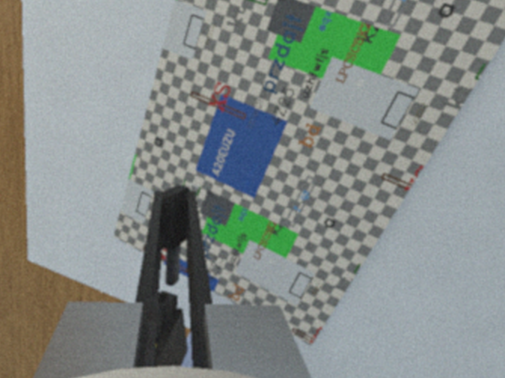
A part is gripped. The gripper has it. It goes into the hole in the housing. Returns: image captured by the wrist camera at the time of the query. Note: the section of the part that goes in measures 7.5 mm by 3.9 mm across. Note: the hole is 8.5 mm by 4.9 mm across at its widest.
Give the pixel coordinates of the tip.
x=172, y=282

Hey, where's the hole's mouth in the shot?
x=162, y=298

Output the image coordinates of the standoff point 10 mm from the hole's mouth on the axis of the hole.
x=162, y=275

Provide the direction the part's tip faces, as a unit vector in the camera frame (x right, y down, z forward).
[-0.04, 0.95, 0.30]

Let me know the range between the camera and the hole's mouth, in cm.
18.1 cm

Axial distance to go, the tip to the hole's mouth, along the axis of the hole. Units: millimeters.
8 mm

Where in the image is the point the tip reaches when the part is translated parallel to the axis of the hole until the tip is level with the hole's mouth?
x=171, y=301

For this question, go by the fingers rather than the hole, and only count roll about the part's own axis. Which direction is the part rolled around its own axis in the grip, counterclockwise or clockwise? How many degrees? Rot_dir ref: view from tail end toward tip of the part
Can't tell exactly from this view: somewhere between 51° clockwise and 15° clockwise. A closer look or another angle would help.

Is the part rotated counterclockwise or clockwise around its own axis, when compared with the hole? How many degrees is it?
Unclear from this view: somewhere between 21° clockwise and 15° counterclockwise. I'd look again from closer, or from another side.

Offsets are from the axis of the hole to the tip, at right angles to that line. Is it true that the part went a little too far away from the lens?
No

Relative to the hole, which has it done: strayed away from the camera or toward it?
toward

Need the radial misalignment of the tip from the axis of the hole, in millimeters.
4
